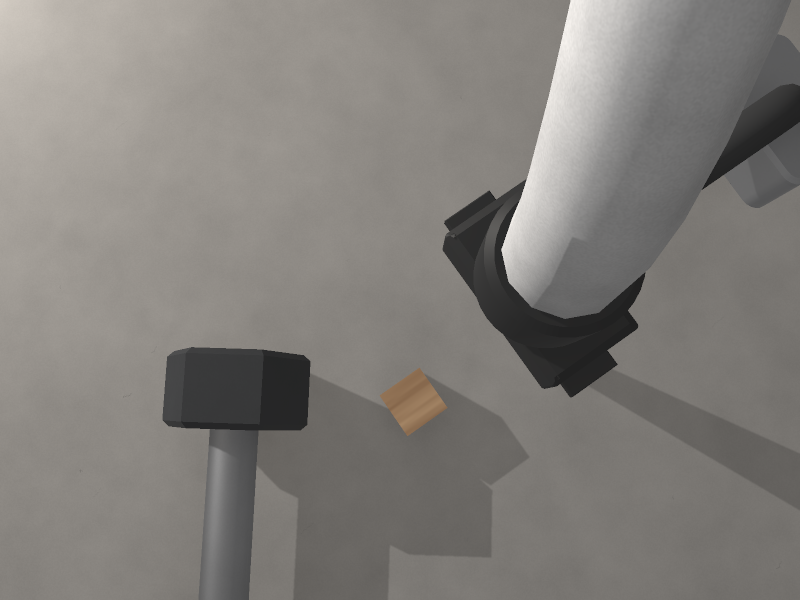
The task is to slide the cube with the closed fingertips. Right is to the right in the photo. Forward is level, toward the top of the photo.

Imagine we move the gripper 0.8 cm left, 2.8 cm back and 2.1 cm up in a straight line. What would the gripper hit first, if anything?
Nothing
